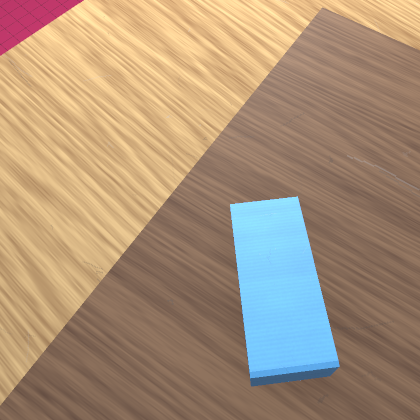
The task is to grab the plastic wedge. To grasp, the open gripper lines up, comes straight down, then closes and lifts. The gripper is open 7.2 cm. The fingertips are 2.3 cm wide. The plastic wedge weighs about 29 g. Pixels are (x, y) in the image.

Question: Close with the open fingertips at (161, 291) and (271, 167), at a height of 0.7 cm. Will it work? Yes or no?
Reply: No
